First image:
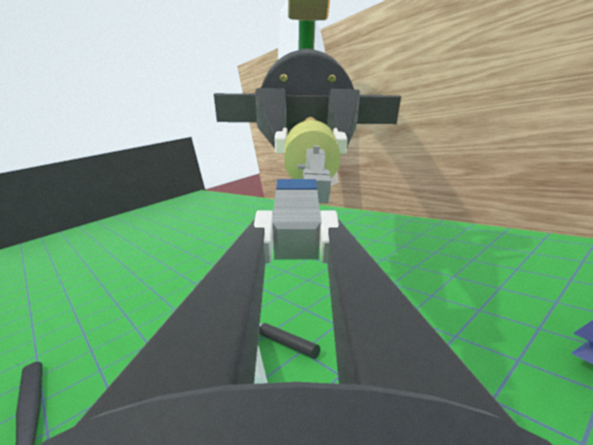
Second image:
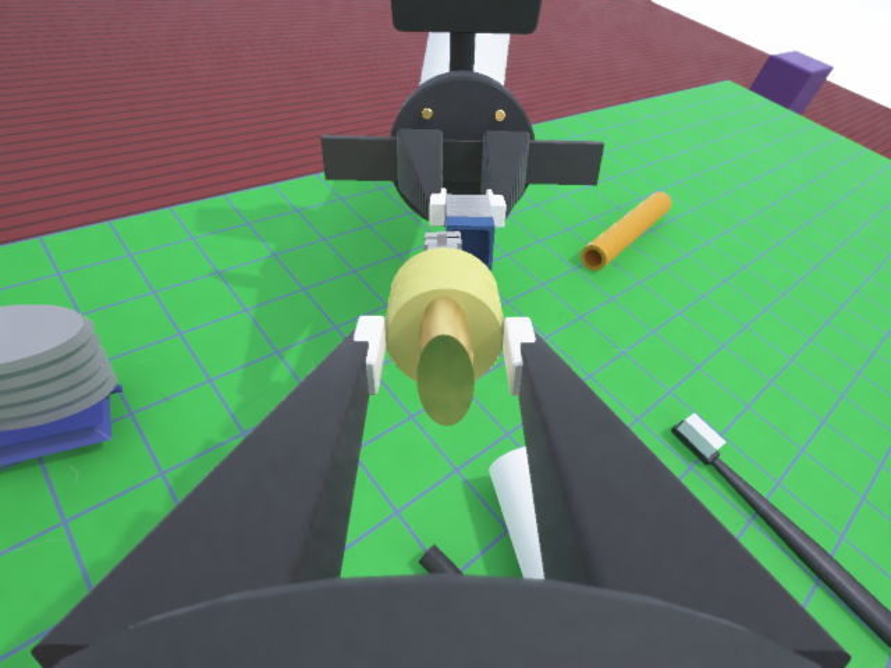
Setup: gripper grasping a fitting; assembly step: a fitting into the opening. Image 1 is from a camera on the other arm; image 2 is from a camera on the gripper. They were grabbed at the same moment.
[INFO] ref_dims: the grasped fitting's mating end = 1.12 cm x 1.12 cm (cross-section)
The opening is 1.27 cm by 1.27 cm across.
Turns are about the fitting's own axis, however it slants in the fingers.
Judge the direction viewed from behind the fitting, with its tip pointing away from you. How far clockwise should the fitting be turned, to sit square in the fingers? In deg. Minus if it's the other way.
+3
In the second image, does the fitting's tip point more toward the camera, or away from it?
Away
